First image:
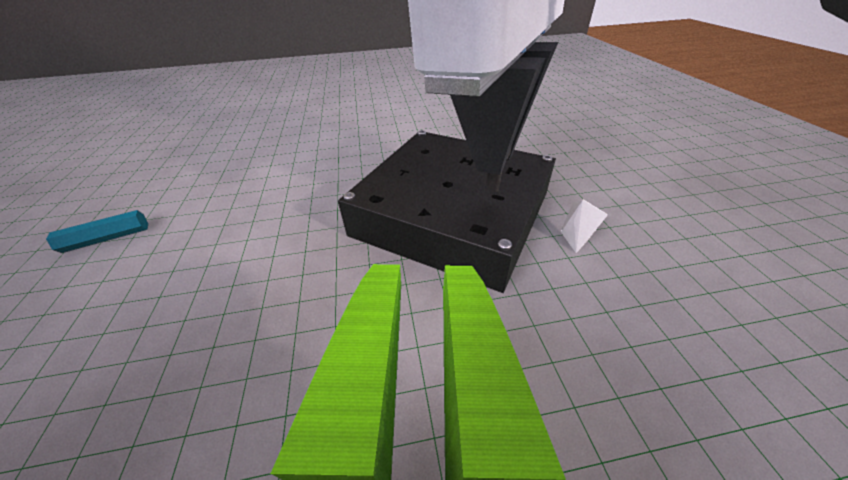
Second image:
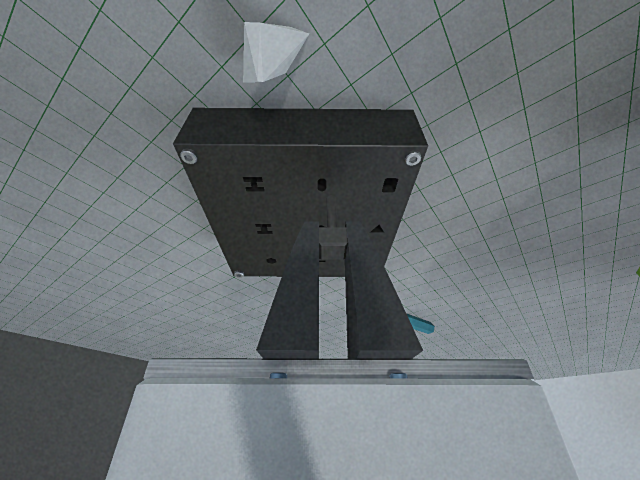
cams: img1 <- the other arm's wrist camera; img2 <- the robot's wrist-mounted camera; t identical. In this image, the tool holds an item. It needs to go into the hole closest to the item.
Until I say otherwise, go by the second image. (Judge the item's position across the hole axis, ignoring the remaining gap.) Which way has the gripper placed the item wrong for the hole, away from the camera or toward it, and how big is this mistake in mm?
Away from the camera, 3 mm.
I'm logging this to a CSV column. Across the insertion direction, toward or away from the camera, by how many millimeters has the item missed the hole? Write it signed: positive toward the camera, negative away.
-3
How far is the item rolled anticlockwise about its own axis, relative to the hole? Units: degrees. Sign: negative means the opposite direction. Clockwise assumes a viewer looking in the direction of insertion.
1
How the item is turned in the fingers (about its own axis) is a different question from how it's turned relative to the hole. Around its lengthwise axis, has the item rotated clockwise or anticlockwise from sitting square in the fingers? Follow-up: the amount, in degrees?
0°
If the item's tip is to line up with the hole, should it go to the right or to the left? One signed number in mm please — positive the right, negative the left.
-4
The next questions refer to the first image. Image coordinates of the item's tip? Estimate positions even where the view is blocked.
(492, 188)
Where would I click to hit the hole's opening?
(498, 197)
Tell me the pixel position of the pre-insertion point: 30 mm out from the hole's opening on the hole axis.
(504, 153)
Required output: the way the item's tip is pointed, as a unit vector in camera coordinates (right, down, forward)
[0.02, 0.72, 0.69]
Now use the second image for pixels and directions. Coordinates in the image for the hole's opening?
(322, 184)
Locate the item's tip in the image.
(330, 201)
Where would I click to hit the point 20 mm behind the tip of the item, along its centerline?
(332, 233)
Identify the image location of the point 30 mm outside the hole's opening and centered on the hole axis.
(322, 233)
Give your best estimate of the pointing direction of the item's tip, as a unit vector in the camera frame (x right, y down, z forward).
[0.00, -0.77, 0.64]
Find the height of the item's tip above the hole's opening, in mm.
8
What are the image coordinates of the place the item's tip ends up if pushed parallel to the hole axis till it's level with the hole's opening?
(330, 189)
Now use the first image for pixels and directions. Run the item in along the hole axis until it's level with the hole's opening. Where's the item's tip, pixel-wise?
(490, 199)
